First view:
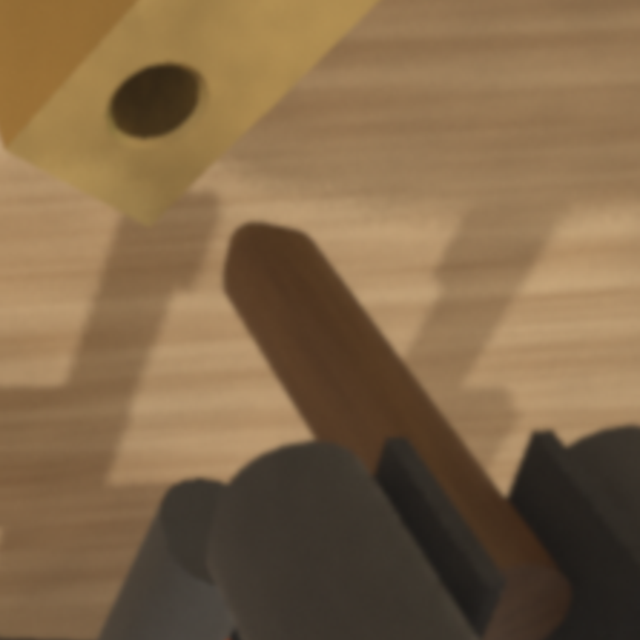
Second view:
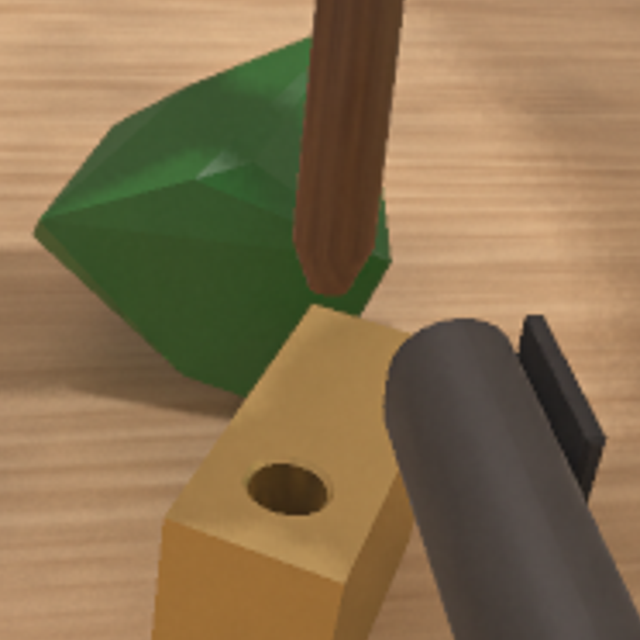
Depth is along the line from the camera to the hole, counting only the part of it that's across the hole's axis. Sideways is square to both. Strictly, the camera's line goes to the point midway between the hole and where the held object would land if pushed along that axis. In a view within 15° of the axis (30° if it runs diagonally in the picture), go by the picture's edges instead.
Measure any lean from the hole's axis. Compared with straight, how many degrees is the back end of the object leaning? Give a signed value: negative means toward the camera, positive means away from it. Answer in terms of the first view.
-9°
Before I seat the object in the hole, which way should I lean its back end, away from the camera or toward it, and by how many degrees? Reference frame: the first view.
Away from the camera, by 9 degrees.
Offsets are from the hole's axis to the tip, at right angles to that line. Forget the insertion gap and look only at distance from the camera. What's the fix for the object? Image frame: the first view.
Move it away from the camera.
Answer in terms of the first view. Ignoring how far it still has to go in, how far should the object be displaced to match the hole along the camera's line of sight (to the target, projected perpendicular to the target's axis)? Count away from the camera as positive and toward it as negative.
+1.5 mm
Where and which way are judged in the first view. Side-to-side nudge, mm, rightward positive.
-2.9 mm
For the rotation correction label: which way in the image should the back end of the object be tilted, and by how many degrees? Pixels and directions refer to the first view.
Left, 5°
